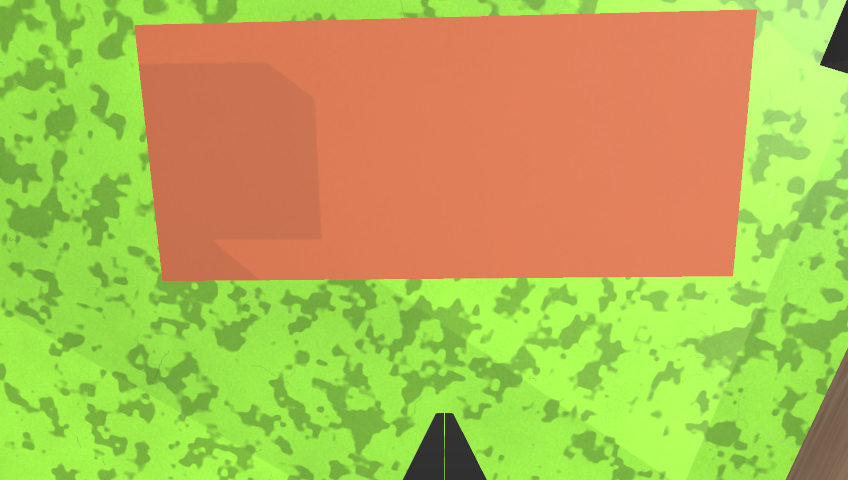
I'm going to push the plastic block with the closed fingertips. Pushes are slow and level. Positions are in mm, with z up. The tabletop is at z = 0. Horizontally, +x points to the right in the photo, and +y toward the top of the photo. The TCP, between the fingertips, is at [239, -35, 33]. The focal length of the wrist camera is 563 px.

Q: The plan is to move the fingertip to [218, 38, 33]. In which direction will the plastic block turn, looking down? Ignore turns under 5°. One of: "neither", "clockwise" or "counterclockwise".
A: clockwise
